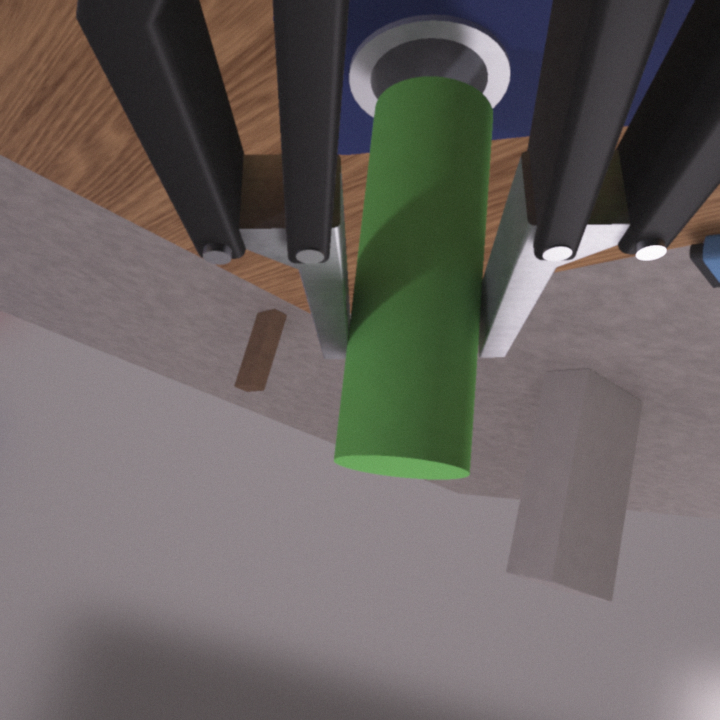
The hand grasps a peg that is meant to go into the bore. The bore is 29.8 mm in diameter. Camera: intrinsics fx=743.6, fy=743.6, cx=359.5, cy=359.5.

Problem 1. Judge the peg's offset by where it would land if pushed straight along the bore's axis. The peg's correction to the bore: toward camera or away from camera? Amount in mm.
Away from camera, 2.2 mm.
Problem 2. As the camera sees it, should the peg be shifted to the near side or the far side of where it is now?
the far side
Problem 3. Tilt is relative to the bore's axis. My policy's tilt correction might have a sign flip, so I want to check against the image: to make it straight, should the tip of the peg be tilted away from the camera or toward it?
The tip should be tilted away from the camera.
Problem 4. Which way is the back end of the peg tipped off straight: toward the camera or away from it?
The back end is tipped away from the camera.
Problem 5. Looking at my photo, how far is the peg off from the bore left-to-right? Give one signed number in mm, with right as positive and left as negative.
+1.2 mm
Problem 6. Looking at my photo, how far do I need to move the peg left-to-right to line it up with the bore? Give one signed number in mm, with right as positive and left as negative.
-1.2 mm
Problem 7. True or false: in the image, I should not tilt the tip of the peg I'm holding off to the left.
False
